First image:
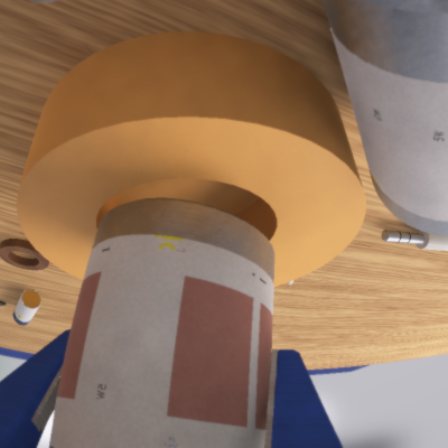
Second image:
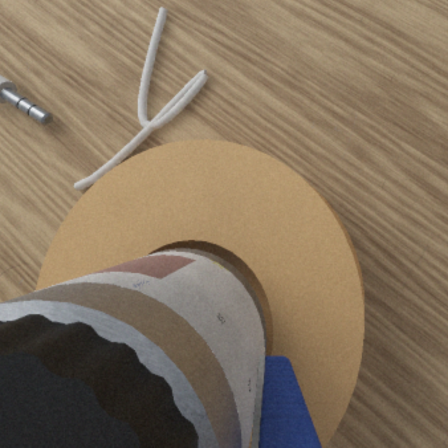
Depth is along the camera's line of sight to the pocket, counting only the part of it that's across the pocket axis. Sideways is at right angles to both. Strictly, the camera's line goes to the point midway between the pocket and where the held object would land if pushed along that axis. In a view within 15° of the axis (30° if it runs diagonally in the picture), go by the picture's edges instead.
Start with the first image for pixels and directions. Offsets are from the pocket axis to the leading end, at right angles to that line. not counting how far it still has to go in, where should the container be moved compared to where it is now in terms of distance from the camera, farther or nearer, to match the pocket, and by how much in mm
farther, 1 mm
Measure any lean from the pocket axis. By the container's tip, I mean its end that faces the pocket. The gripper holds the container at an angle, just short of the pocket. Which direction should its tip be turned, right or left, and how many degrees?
Left, 10 degrees
